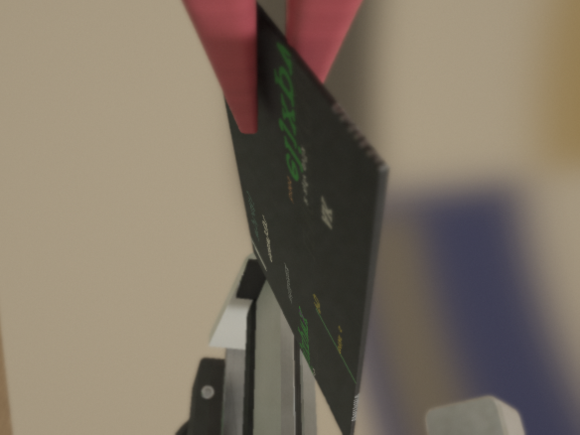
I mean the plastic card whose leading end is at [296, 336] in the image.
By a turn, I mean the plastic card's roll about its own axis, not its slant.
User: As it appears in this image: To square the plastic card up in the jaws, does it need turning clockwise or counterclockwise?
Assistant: Clockwise

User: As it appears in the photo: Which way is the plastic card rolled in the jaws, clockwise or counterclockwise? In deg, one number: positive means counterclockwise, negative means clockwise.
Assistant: 23
